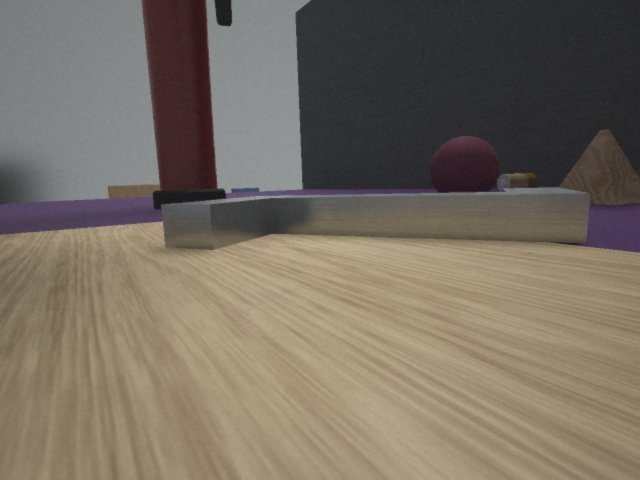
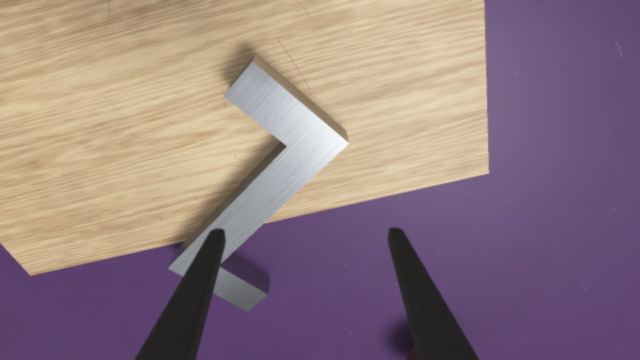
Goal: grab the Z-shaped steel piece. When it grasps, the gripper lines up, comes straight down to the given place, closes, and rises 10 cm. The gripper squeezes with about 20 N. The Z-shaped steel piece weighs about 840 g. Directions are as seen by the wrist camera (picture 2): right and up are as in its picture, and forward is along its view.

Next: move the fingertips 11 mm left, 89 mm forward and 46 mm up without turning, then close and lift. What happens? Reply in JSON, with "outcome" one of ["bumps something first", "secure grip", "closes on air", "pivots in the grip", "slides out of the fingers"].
{"outcome": "bumps something first"}

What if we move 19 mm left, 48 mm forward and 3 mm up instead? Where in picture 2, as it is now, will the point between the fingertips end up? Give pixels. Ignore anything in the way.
(271, 214)

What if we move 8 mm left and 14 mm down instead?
(284, 274)

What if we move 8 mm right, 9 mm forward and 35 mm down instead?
(327, 323)
